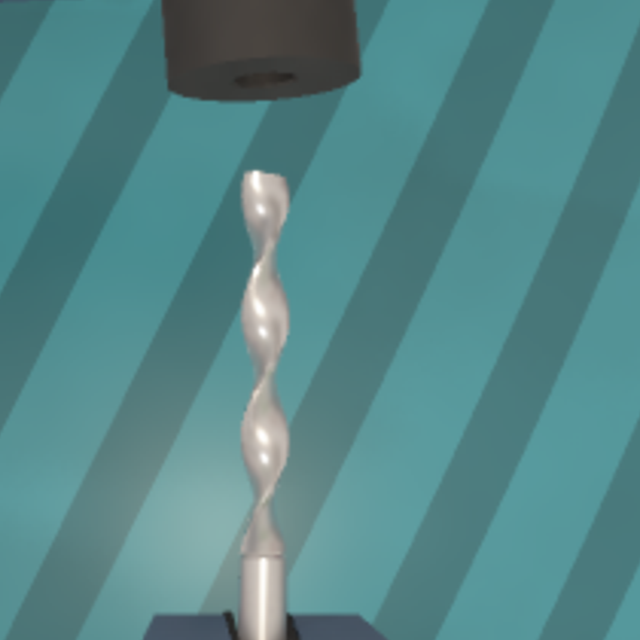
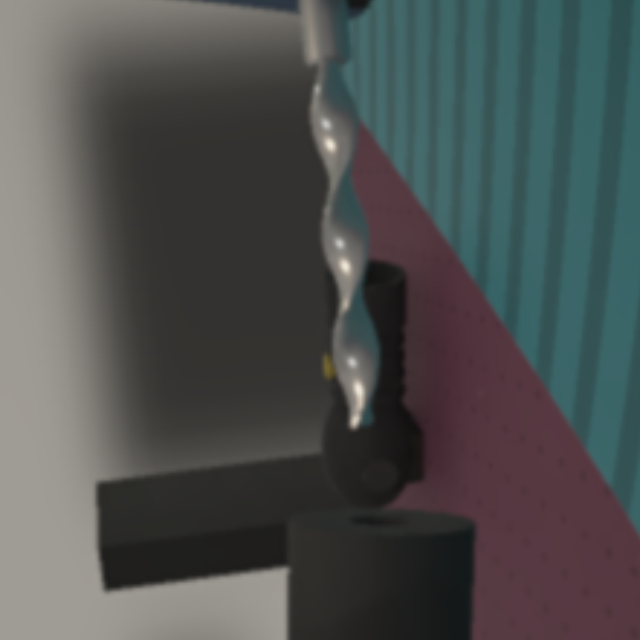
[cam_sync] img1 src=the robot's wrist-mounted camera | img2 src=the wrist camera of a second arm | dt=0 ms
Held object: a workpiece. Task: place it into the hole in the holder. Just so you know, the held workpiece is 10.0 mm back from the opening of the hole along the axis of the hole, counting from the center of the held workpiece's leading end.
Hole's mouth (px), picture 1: [264, 80]
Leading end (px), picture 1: [265, 176]
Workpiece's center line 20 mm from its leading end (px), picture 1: [265, 384]
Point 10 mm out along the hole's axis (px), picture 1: [272, 179]
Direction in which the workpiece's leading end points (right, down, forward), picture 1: [0.02, -1.00, 0.04]
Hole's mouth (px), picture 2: [382, 520]
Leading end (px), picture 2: [361, 423]
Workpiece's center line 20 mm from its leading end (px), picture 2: [344, 222]
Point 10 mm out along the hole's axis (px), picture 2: [383, 422]
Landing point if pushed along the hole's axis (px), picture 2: [360, 522]
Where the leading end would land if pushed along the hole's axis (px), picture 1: [257, 75]
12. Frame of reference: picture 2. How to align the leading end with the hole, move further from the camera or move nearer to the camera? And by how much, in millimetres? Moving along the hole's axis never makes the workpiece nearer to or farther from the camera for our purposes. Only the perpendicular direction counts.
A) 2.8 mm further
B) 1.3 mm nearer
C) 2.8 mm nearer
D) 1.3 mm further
D
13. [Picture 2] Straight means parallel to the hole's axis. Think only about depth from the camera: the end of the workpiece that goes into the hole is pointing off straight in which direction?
Away from the camera
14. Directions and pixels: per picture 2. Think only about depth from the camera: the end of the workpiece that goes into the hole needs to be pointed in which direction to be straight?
Toward the camera
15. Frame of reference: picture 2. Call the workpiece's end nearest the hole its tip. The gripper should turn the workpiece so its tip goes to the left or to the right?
So the tip goes to the left.
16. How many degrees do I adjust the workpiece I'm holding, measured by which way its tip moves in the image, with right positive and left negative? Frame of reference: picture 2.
-5°
